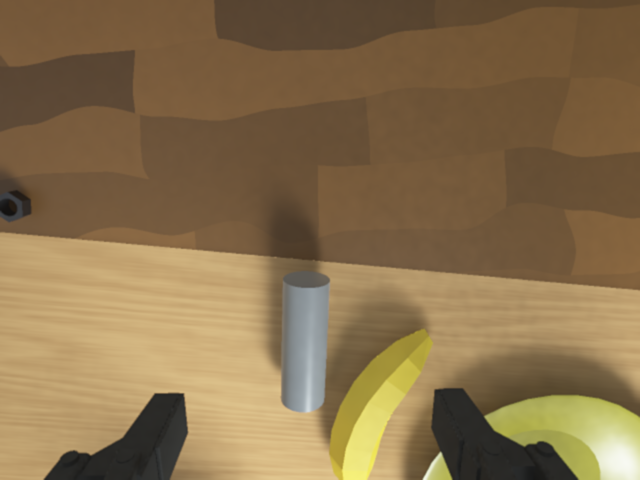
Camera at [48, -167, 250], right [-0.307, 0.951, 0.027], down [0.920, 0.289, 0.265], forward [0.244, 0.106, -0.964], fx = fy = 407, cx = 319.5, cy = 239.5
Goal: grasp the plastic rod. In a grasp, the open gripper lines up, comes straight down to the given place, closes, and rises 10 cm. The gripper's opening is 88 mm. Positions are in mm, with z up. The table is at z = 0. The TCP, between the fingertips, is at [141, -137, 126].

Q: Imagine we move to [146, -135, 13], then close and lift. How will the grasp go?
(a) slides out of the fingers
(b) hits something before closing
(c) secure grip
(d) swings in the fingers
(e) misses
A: c

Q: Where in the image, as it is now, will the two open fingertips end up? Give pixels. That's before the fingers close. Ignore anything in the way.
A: [240, 299] and [380, 298]

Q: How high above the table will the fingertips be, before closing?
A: 13 mm
